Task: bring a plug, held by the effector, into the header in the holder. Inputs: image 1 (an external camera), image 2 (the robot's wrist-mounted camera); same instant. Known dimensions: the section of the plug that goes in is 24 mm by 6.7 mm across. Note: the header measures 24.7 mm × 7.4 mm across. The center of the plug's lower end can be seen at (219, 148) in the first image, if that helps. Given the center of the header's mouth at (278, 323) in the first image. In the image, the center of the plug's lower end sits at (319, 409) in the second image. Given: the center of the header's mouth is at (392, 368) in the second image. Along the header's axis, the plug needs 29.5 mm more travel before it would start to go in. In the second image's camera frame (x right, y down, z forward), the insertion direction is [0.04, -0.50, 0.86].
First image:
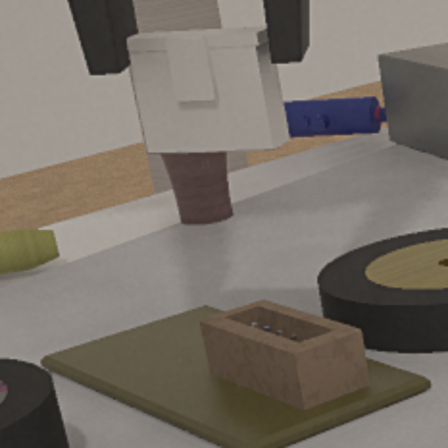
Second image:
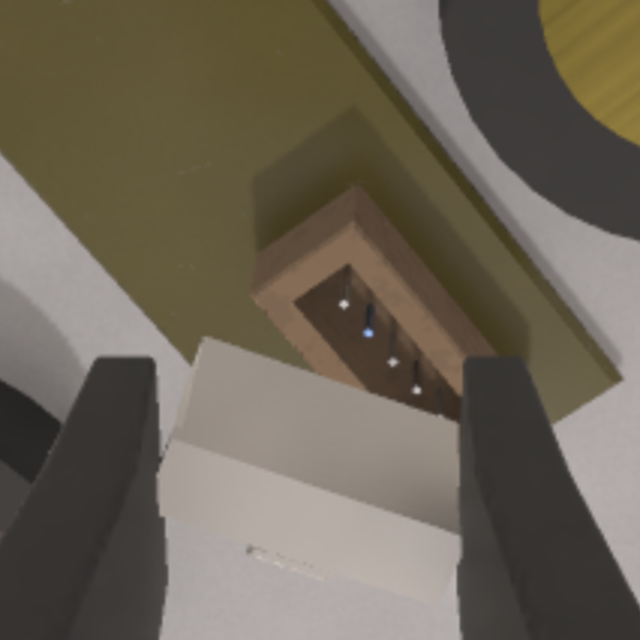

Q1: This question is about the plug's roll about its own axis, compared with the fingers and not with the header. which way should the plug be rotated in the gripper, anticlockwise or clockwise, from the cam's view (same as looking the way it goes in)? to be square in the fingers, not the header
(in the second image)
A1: anticlockwise
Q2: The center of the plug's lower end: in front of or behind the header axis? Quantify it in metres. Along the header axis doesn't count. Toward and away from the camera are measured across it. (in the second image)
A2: 0.0106 m in front
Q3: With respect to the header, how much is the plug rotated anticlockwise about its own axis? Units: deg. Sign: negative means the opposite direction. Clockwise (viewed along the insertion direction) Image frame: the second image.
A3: 32.0
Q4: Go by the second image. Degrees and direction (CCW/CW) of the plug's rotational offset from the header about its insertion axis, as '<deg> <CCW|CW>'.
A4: 32.0 CCW
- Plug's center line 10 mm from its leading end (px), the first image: (208, 90)
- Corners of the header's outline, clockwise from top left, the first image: (223, 317), (258, 306), (335, 330), (299, 342)
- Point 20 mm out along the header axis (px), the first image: (257, 212)
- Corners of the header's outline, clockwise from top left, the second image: (291, 301), (348, 262), (490, 433), (434, 468)
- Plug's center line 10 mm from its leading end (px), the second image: (313, 465)
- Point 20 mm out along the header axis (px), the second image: (388, 463)
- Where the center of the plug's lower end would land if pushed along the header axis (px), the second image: (334, 271)
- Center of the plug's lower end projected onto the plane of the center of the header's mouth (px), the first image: (250, 308)
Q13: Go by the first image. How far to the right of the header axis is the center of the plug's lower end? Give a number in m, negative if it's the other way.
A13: -0.0044
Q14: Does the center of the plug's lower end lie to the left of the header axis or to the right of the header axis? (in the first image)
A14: Left
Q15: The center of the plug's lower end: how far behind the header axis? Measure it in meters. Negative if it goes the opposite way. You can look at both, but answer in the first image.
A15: 0.0117
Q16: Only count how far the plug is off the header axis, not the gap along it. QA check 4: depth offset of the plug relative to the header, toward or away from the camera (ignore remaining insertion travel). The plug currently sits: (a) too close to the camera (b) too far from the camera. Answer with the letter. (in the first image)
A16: b
